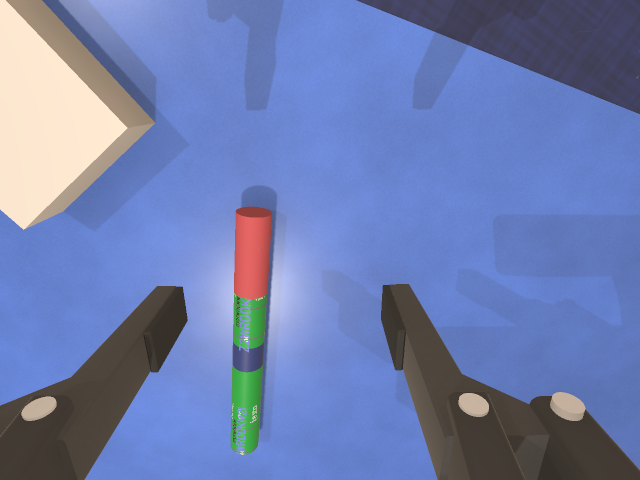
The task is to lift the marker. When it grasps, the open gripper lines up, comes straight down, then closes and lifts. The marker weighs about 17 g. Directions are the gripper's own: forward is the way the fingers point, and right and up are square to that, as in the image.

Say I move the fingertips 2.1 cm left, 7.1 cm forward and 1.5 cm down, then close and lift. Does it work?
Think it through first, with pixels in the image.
Open fingertips: (194, 254) and (311, 253)
Their height above the table: 0.8 cm
Way in: clear.
The fingers overlap it by 0.8 cm from their tips.
Width at the pads: 1.6 cm
Once gripped, the pads press on it about 5° from head-on.
Weight: about 17 g
Center of mass: (248, 341), 4.9 cm horizontally from the middle of where it's gripped
The pads can hold that.
Answer: Yes.
